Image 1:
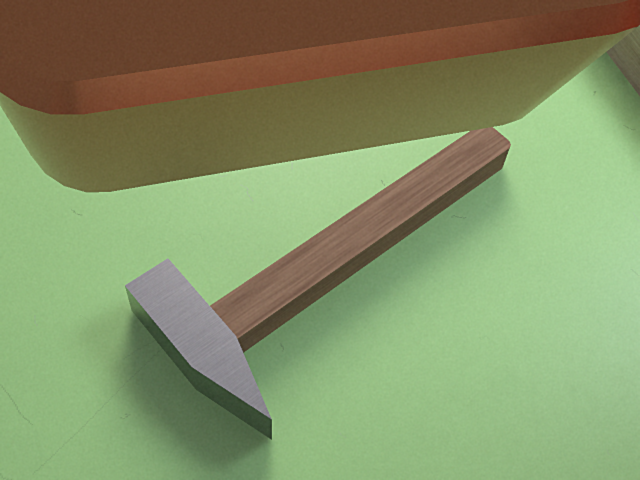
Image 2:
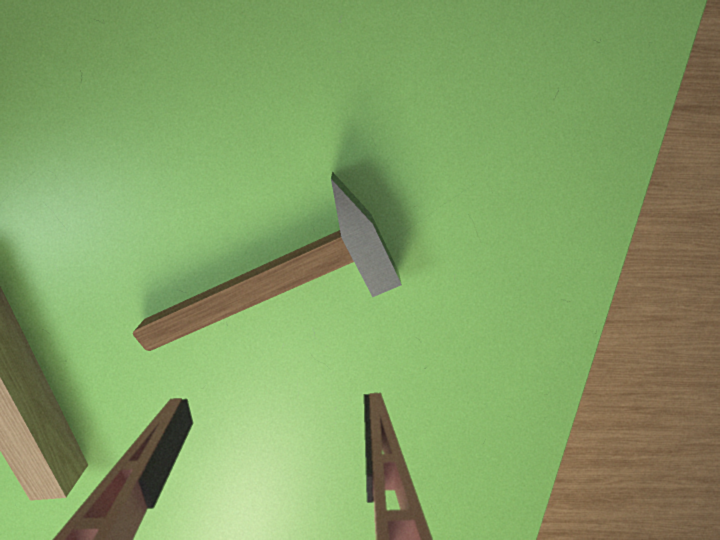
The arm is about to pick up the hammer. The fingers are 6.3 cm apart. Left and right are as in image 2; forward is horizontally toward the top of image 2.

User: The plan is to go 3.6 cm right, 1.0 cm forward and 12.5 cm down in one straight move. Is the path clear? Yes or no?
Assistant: Yes
